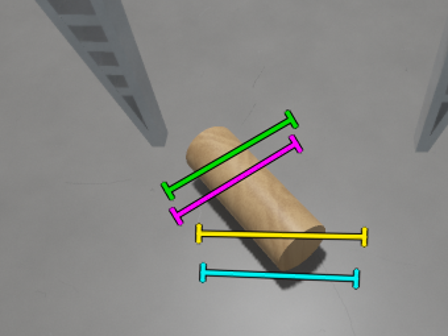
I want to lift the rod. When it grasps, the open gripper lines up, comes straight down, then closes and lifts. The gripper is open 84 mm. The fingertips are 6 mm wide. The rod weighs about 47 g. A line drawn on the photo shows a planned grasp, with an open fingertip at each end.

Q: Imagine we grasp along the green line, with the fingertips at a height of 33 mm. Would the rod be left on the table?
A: Yes.
